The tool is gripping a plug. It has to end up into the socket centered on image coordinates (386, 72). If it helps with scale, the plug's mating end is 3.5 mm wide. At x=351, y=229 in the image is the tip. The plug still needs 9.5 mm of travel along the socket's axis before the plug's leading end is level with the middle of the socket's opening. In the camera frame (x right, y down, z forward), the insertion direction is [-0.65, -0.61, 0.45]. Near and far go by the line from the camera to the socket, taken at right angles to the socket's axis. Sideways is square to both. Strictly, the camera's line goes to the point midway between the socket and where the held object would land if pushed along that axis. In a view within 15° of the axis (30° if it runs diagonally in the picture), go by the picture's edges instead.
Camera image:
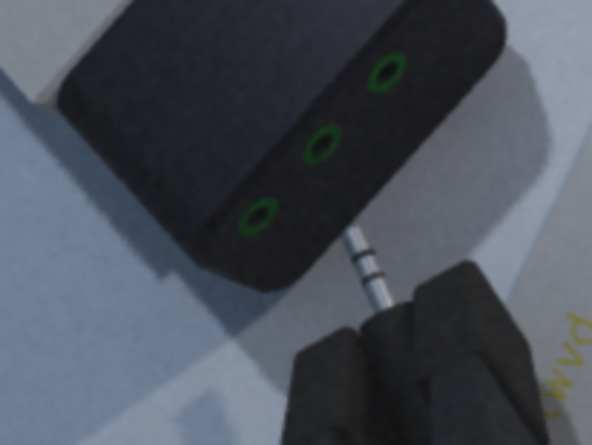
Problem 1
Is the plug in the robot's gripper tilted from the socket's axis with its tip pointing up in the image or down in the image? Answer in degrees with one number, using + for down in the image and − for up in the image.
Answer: -20
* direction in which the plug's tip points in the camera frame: [-0.39, -0.83, 0.39]
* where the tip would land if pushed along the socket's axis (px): x=309, y=187
